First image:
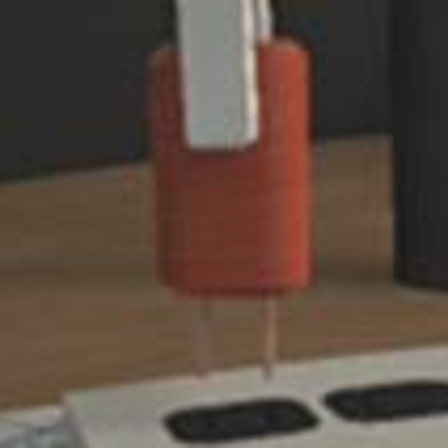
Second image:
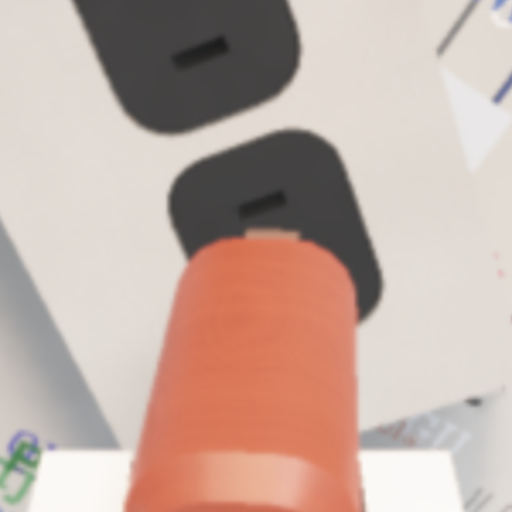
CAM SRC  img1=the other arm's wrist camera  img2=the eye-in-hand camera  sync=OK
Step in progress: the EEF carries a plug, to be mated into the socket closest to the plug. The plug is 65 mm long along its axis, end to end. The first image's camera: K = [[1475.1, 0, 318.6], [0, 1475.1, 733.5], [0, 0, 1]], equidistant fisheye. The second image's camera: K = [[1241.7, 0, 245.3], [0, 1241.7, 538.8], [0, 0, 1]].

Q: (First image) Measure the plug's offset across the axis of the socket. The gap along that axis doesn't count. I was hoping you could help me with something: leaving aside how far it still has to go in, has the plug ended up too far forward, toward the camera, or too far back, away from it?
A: back
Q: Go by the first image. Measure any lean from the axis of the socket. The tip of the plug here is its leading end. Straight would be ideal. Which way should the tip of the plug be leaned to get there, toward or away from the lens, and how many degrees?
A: Away from the lens, 2.0°
